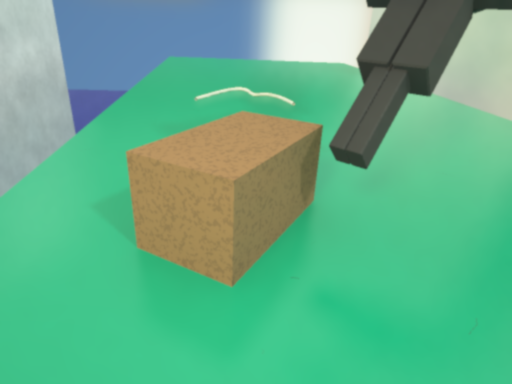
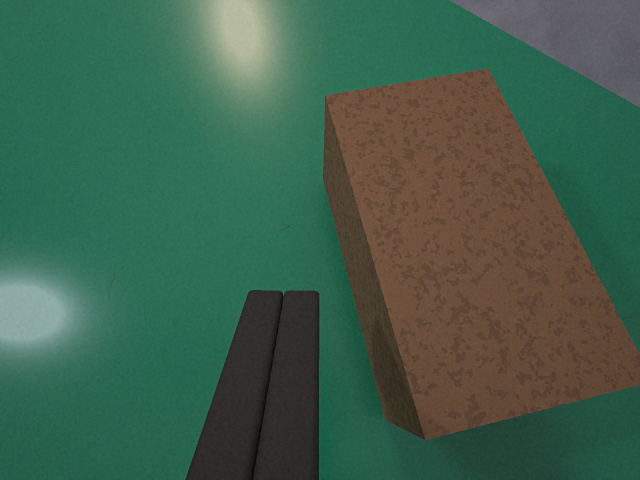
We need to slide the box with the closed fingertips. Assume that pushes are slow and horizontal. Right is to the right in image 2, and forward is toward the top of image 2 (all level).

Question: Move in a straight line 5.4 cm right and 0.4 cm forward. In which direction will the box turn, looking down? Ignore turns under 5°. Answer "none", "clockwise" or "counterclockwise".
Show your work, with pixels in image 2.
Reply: The push goes from (284, 314) to (462, 301).
In image 2, it goes mostly right.
The center of mass is at (435, 247). Projected to the push's height, it's at (456, 222).
The push's line passes below the center of mass.
Pushing right, below the center of mass, turns it counterclockwise.
Answer: counterclockwise
